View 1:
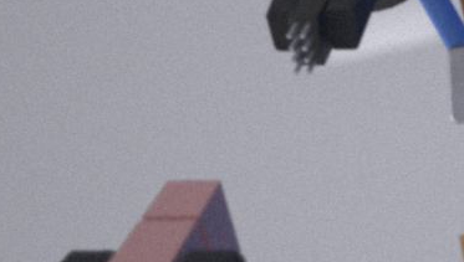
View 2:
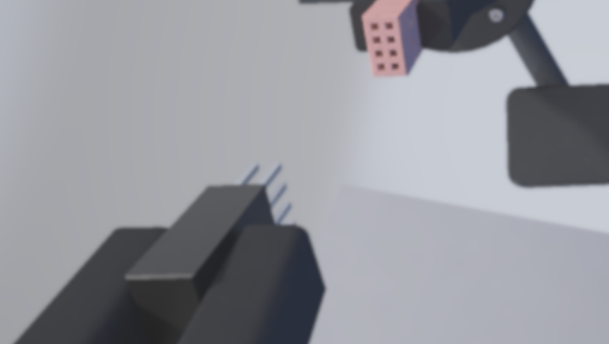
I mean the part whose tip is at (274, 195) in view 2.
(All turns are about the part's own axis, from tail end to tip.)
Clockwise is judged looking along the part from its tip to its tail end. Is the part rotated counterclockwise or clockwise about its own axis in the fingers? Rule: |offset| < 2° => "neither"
neither
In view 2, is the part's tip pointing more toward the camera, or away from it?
Away
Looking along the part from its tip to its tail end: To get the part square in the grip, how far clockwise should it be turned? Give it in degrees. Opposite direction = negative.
-1
